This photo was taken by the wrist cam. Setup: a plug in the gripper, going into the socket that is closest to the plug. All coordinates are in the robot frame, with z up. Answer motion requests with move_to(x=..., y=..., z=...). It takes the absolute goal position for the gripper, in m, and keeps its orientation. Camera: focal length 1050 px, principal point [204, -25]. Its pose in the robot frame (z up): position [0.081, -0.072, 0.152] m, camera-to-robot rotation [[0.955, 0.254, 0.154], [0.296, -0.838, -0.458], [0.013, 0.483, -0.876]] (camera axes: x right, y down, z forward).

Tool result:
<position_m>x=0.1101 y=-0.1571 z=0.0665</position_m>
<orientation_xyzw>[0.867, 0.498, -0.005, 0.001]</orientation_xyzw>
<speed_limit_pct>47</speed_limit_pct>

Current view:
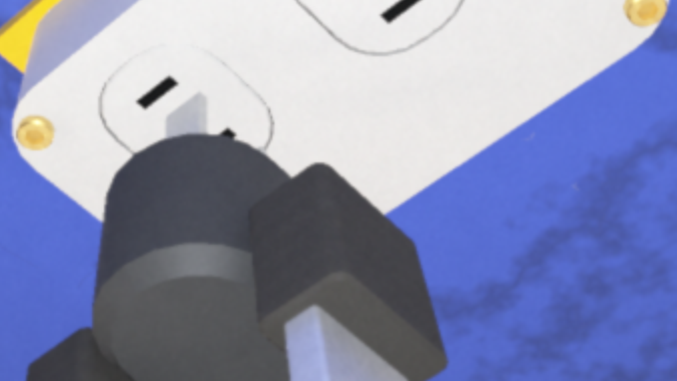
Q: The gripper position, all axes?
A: x=0.1101 y=-0.1571 z=0.0665

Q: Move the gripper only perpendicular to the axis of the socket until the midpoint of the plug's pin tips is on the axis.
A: move_to(x=0.1070, y=-0.1615, z=0.0665)

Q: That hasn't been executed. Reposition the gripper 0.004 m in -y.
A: move_to(x=0.1101, y=-0.1611, z=0.0665)
